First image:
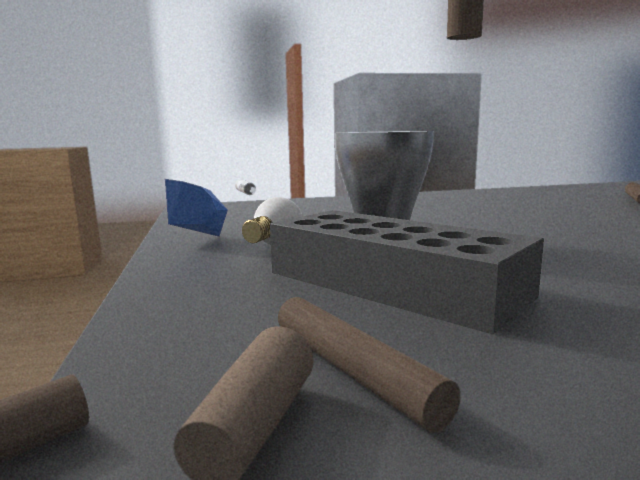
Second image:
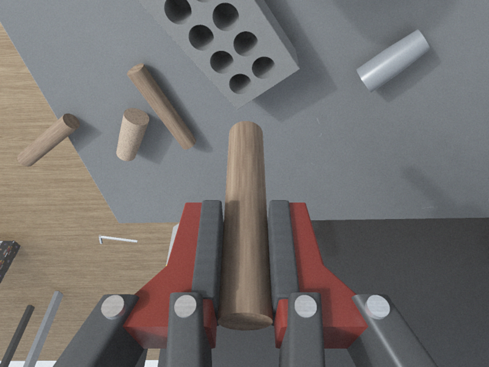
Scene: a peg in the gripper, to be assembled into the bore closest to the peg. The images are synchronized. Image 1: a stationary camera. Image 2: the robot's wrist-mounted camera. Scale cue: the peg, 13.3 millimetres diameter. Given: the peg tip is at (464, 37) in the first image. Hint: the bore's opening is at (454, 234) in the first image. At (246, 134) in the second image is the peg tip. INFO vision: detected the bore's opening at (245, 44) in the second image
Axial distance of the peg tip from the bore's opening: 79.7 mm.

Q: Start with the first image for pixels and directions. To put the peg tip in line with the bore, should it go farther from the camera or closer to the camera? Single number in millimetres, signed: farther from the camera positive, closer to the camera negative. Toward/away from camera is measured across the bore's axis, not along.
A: 0
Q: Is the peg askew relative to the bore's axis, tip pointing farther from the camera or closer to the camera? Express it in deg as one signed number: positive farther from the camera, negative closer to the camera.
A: 0
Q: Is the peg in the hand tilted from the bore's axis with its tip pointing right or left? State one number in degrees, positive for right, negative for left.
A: 0
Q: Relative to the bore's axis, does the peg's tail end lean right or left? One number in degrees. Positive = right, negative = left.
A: 0
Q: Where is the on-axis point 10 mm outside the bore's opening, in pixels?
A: (455, 212)
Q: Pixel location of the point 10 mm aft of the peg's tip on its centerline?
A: (465, 9)
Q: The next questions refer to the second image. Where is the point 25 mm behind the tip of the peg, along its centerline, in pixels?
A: (245, 182)
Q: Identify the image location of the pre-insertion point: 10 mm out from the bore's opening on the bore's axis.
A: (245, 52)
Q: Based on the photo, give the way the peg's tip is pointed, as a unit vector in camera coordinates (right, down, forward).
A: [0.00, -0.75, 0.66]
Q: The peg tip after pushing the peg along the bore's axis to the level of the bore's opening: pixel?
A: (245, 44)
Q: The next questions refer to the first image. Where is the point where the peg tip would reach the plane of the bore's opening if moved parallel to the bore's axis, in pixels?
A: (454, 234)
